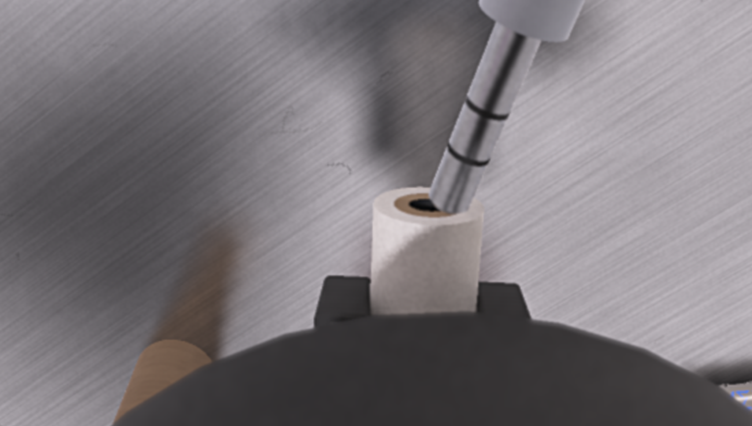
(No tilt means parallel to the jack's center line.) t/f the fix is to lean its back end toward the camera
false
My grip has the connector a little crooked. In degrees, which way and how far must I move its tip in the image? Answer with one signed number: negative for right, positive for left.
-16°
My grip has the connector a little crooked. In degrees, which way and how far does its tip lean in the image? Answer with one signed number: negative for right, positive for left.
16°
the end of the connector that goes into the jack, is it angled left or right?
left
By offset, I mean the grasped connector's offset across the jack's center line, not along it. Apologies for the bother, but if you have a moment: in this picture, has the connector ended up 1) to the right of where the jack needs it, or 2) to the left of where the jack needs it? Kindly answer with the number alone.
1
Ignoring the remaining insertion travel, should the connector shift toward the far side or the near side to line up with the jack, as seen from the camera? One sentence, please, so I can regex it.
It should shift toward the far side.
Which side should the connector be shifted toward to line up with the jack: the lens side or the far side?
the far side
